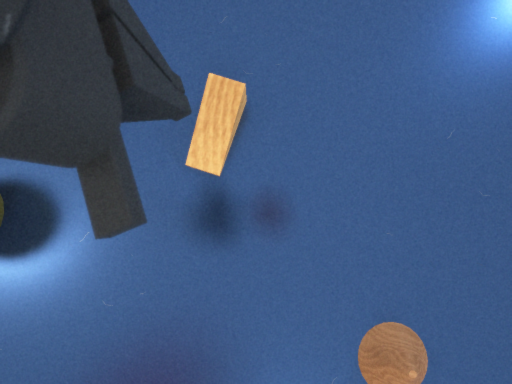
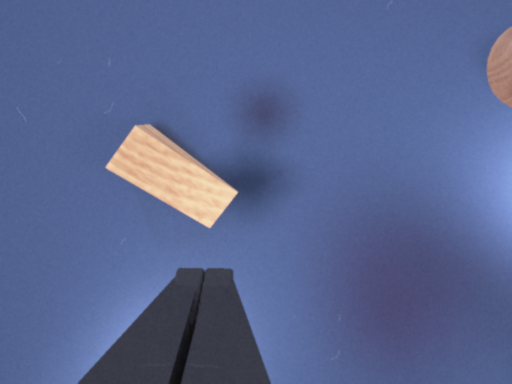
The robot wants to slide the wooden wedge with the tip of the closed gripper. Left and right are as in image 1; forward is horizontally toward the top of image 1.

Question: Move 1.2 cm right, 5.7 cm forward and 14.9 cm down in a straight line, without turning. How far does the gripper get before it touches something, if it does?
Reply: About 12.8 cm
